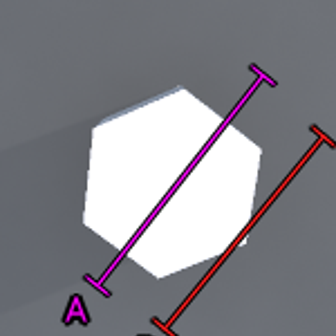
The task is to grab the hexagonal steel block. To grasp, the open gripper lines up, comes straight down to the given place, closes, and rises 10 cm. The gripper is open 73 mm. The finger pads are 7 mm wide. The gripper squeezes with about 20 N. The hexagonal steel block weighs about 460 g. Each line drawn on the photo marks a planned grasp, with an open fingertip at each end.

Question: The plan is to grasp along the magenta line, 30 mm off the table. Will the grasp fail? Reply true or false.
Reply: false
